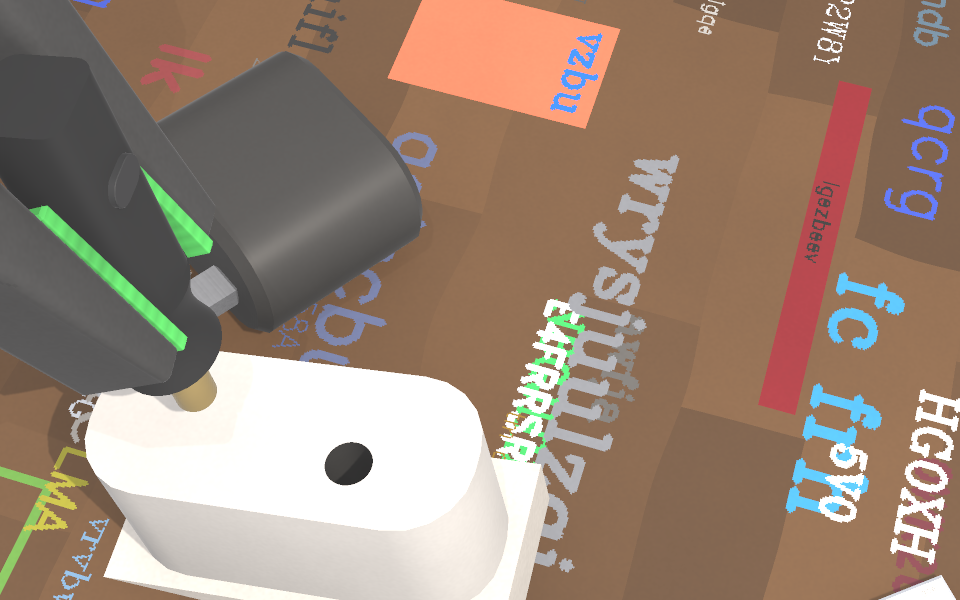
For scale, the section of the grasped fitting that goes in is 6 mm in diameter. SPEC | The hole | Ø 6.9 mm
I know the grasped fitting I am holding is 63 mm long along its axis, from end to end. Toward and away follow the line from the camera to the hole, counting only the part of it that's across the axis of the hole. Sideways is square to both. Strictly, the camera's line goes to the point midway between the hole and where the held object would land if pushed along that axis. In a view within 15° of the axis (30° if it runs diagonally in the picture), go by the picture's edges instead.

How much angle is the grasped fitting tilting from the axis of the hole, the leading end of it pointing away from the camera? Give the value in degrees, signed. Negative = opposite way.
0.1

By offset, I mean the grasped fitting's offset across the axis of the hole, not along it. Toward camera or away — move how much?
18 mm toward the camera.

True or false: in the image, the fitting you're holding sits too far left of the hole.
True

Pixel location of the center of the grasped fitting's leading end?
[197, 394]

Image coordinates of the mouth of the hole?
[348, 463]

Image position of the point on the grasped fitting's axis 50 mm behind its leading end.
[71, 171]

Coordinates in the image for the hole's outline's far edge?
[339, 445]

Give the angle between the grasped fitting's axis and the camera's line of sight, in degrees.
36.6°

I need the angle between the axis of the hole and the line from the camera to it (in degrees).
32.2°

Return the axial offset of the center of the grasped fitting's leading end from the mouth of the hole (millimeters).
6 mm

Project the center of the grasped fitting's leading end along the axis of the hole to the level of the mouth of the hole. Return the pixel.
[208, 416]

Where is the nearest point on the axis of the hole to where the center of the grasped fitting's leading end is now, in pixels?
[339, 442]
